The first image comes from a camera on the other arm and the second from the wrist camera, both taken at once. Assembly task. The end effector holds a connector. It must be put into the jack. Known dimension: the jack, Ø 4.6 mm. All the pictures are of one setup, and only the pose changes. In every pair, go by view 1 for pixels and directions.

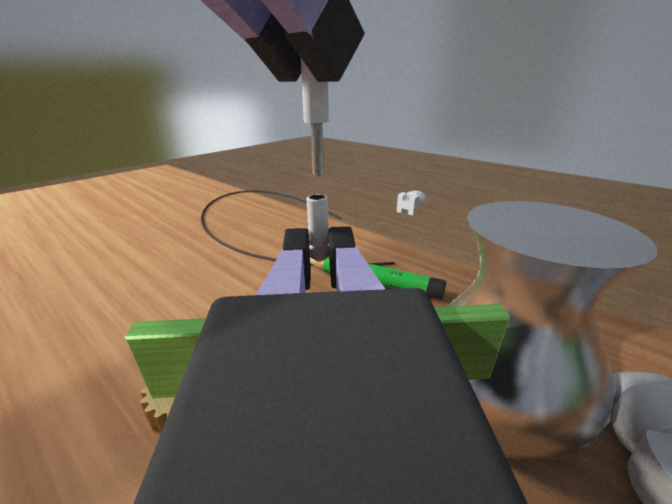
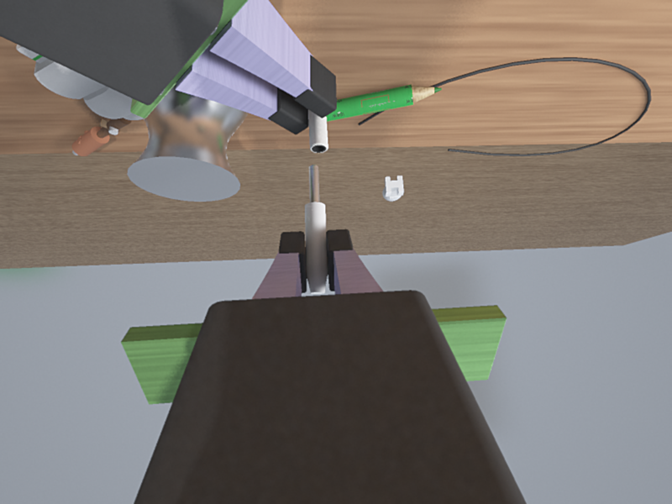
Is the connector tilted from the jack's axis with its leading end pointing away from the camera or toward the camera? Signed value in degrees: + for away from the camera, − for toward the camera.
+1
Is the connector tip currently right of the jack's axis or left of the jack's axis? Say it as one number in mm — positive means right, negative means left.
+0.8
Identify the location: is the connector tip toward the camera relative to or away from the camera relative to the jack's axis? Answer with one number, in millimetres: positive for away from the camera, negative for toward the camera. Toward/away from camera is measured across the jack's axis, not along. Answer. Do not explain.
-3.1
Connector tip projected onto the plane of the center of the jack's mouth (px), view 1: [319, 199]
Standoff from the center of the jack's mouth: 9.0 mm

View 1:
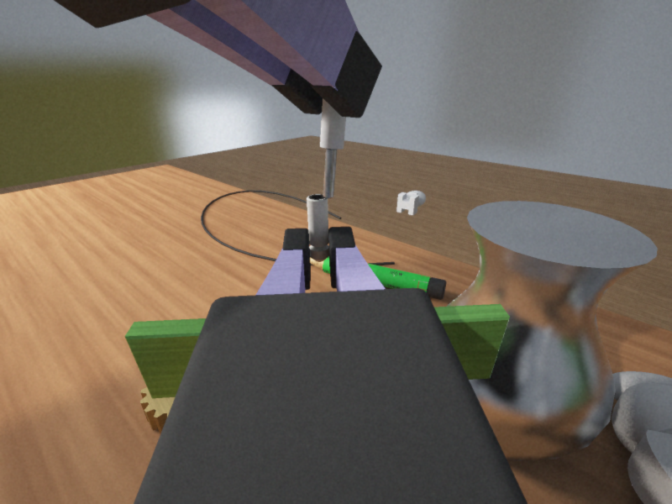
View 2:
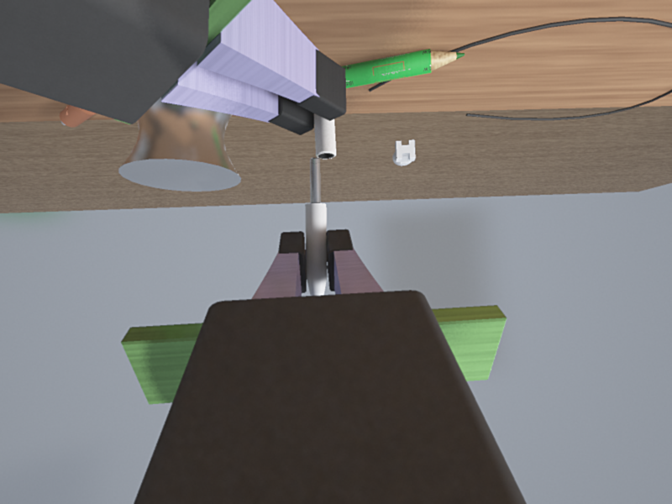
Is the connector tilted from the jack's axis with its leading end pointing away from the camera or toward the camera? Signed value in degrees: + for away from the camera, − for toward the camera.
-3
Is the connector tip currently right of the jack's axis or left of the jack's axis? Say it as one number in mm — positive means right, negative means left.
+4.1
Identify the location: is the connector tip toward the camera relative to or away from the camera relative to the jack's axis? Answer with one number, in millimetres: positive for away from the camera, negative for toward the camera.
-2.1
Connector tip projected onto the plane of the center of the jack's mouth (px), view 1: [328, 198]
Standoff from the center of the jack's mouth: 0.3 mm

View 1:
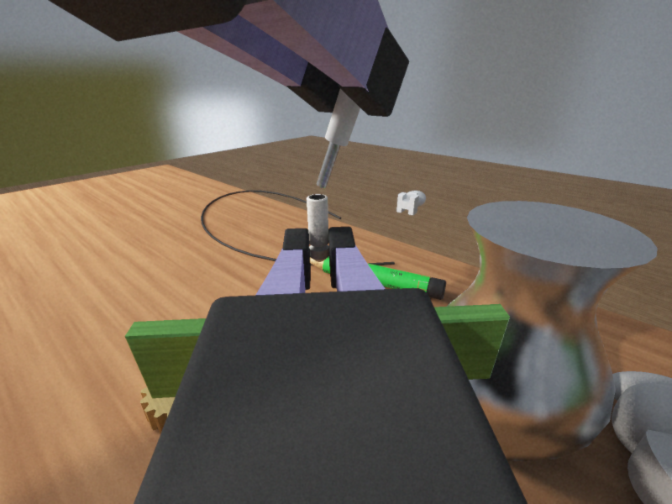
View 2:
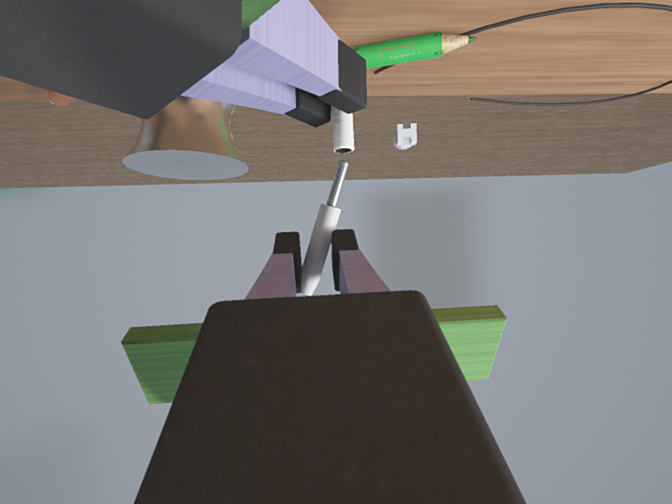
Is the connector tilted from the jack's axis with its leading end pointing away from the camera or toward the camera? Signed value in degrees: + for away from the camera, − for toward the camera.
+8
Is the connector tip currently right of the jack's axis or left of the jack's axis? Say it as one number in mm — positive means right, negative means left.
+1.6
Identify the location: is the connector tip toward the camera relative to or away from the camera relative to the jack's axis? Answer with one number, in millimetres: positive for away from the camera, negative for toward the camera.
+2.1
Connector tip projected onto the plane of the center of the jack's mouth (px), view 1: [321, 195]
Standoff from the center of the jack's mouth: 3.3 mm
